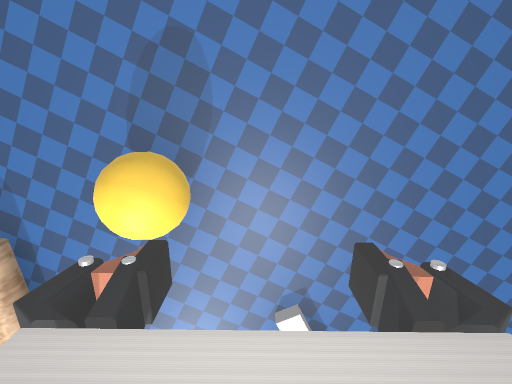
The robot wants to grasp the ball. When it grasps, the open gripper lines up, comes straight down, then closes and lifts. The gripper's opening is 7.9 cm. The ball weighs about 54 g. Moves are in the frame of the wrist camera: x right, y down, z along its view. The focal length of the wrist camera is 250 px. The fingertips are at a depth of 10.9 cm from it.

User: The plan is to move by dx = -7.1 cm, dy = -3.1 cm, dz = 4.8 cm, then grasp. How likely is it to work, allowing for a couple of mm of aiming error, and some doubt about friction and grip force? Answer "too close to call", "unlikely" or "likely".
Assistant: likely

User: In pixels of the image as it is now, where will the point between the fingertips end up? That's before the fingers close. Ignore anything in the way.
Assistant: (146, 193)

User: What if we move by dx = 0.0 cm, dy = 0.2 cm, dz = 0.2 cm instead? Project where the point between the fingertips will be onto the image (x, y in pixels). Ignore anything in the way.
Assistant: (260, 266)

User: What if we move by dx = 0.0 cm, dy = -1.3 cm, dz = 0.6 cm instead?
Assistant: (260, 232)

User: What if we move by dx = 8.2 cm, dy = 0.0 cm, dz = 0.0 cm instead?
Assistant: (448, 263)

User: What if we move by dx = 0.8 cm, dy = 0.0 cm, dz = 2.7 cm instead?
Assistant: (274, 249)
